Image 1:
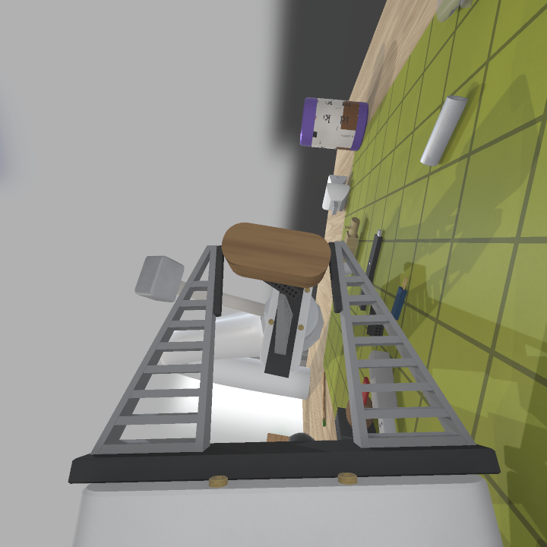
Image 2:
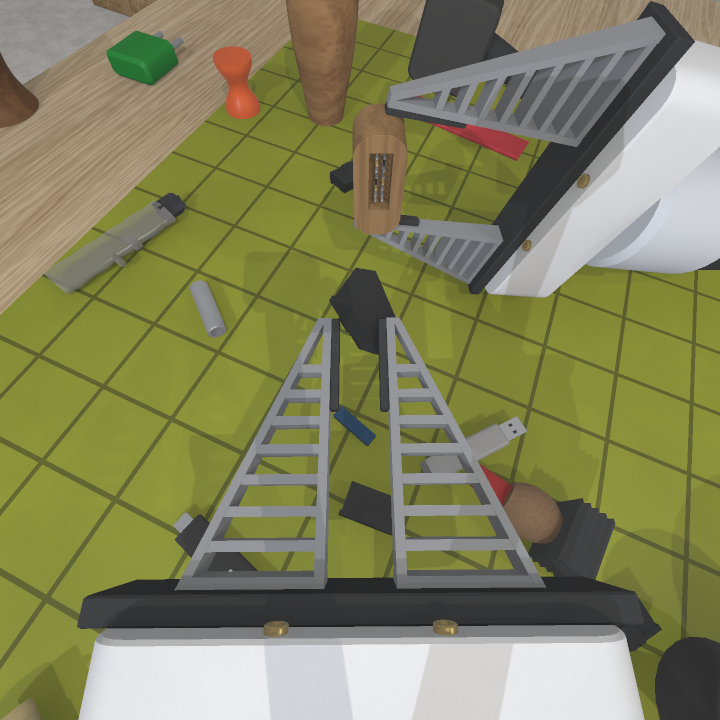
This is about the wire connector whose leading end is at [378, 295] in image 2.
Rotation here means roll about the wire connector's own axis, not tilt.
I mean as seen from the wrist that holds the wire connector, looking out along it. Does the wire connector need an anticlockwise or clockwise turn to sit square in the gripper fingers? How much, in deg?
clockwise, 24°
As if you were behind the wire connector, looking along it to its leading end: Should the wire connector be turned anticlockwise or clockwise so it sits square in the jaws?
clockwise
